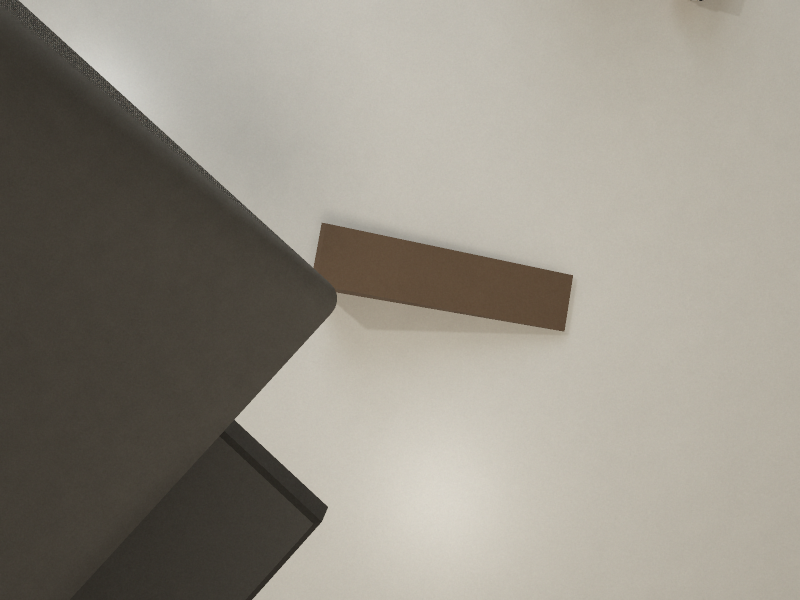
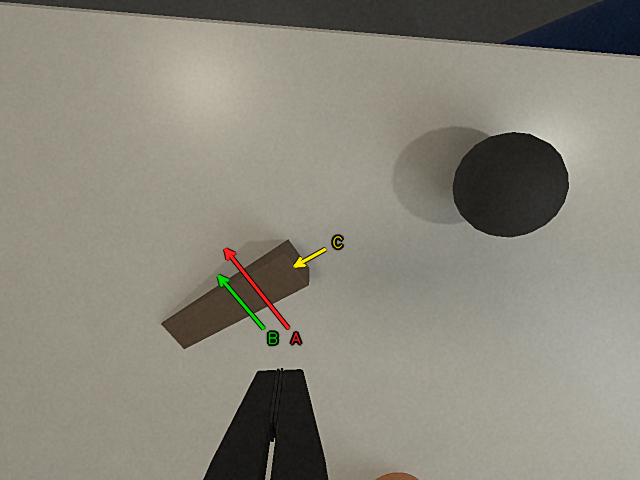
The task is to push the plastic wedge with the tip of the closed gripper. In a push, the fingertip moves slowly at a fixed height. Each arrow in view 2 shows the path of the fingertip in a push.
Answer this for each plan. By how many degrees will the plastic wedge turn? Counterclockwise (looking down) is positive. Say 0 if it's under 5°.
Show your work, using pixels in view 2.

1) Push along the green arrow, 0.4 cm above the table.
Center of mass: (249, 290)
Path: (263, 328) to (219, 276)
Looking along the push, its line passes 1.4 cm left of the center of mass.
Pushing on the left turns it clockwise.
Answer: -40
